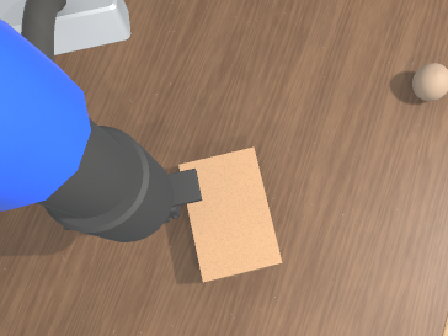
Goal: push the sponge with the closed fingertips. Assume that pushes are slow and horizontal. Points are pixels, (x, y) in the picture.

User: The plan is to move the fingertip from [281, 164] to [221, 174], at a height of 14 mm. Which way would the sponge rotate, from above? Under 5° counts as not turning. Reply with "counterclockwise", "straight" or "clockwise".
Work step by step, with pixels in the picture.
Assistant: In the picture, it goes mostly left.
The center of mass is at [231, 215].
The push's line passes above the center of mass.
Pushing left, above the center of mass, turns it counterclockwise.
Answer: counterclockwise
